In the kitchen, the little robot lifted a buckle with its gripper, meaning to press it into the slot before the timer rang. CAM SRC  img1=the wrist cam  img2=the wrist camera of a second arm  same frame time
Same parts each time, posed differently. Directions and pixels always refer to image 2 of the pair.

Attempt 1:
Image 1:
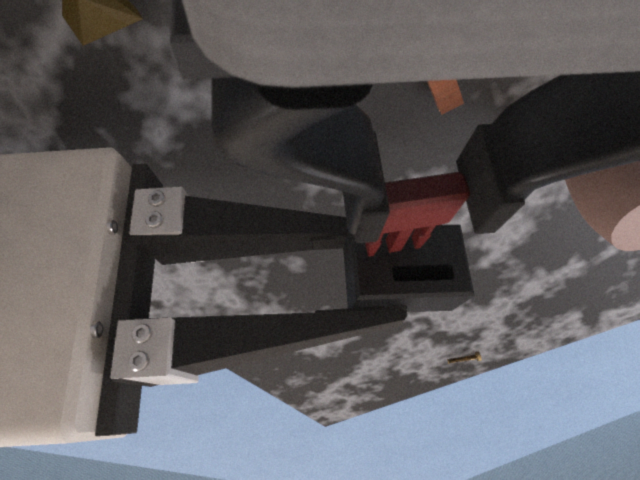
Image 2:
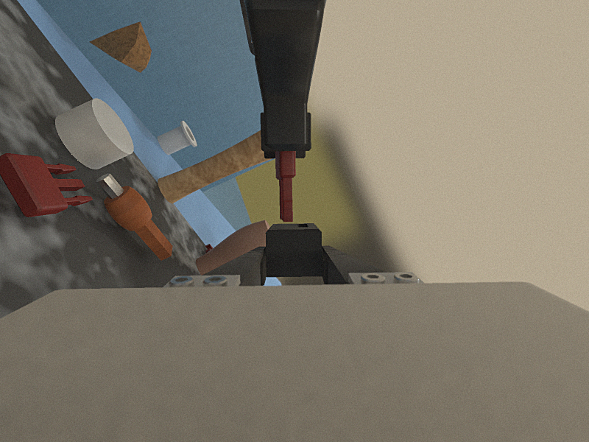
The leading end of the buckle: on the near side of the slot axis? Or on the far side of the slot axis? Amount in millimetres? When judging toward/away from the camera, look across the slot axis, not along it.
9.5 mm to the near side

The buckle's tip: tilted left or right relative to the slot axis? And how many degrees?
0 degrees

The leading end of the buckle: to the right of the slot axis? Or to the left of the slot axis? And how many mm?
8.1 mm left

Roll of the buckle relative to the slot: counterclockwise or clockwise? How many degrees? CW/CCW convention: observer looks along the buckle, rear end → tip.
8 degrees counterclockwise

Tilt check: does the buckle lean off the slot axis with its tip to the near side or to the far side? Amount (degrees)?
1 degree to the far side
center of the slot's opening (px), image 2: [302, 225]

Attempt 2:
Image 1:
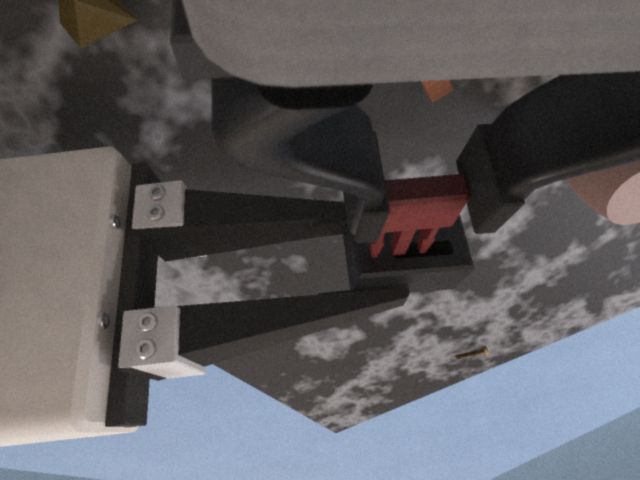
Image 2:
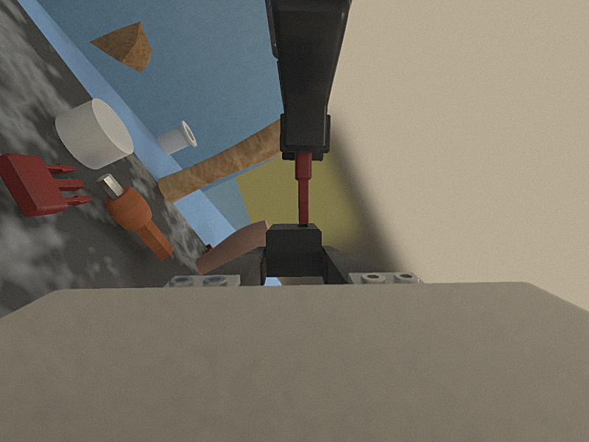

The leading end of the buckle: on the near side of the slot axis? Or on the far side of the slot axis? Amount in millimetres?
8.7 mm to the near side

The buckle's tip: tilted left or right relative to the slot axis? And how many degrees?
0 degrees

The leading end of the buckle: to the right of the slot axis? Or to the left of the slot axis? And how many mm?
0.3 mm right

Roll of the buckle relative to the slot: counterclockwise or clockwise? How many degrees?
0 degrees

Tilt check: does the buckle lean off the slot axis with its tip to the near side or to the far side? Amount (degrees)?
2 degrees to the far side
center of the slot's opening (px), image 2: [302, 225]

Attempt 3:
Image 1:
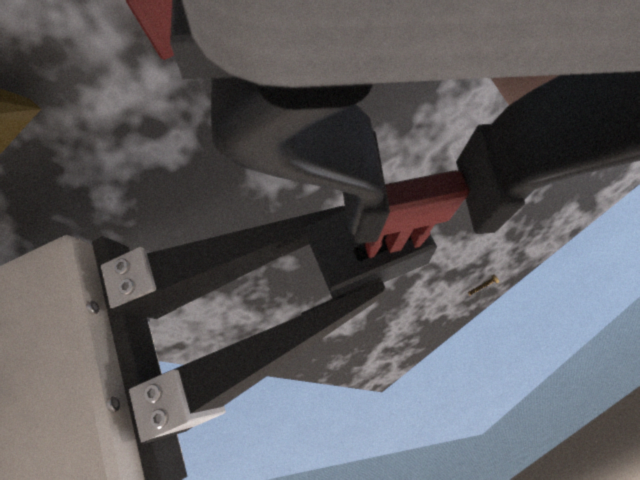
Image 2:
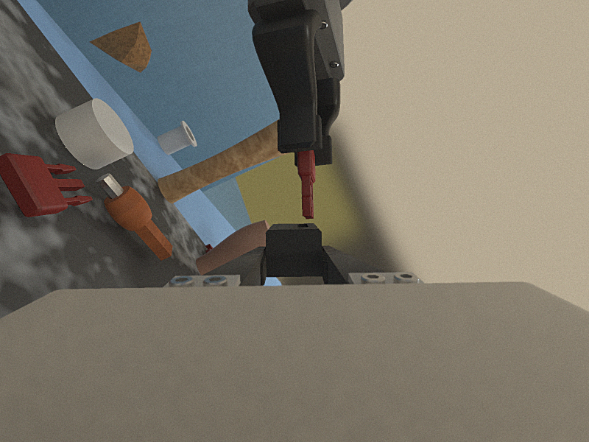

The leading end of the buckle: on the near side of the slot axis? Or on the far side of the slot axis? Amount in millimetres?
1.9 mm to the far side

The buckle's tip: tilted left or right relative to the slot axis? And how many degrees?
1 degree right

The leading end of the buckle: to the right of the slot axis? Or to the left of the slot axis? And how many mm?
2.9 mm right

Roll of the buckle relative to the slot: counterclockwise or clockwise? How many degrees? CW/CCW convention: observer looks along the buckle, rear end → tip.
8 degrees clockwise

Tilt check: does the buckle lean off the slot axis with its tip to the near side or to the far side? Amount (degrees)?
9 degrees to the near side
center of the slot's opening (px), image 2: [302, 225]

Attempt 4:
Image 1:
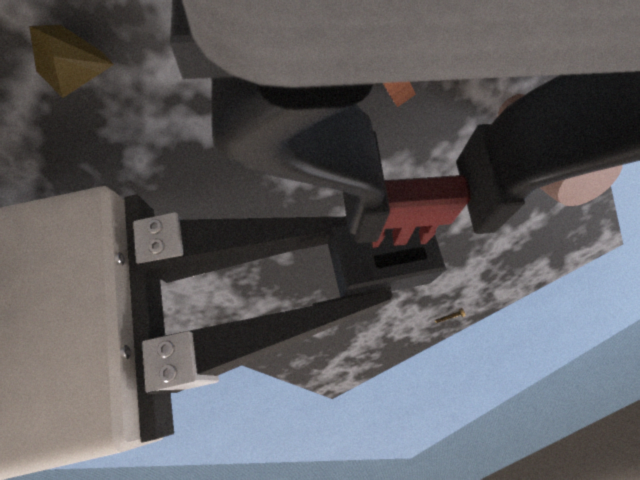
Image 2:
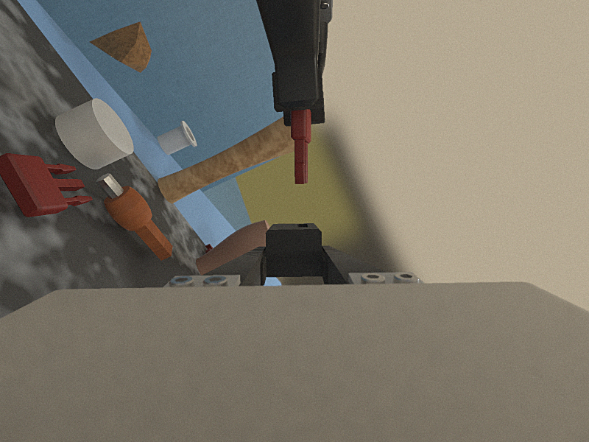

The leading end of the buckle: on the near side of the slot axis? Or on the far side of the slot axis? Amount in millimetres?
5.6 mm to the near side

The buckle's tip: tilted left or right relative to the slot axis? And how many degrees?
1 degree left

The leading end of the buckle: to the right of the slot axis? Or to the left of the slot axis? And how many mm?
0.3 mm left

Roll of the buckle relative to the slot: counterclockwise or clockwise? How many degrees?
8 degrees clockwise

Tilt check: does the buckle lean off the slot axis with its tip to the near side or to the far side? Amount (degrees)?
4 degrees to the far side
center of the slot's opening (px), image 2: [302, 225]
